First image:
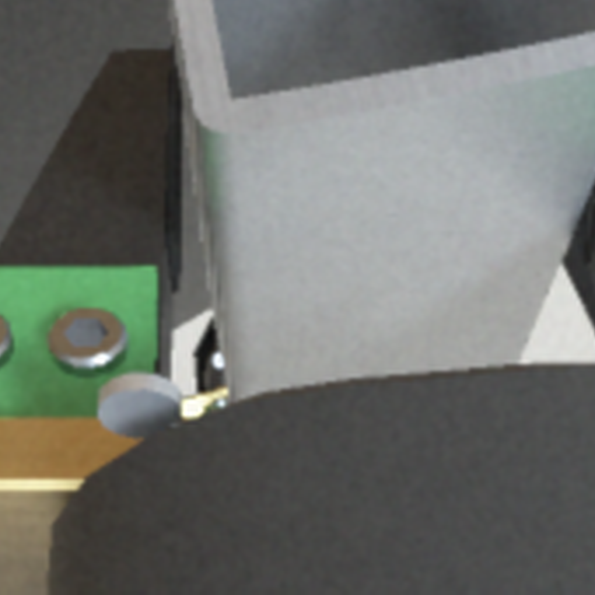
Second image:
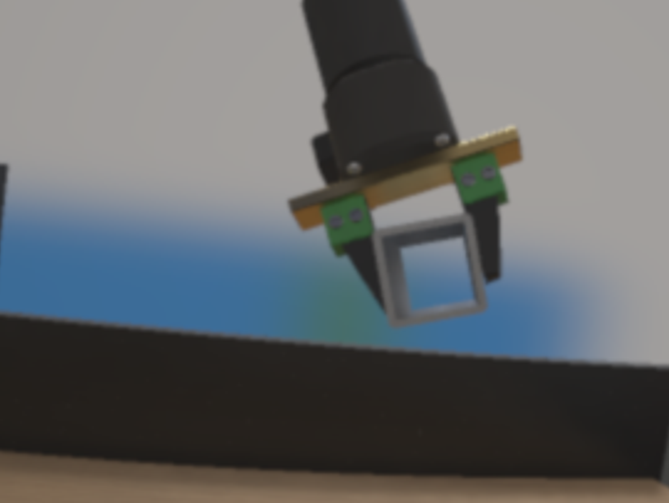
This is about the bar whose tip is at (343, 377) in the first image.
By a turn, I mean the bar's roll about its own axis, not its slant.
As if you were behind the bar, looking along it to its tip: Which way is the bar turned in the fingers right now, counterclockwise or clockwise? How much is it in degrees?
Counterclockwise, 8°
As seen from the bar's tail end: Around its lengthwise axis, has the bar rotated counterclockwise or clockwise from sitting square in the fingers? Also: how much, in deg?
Counterclockwise, 8°
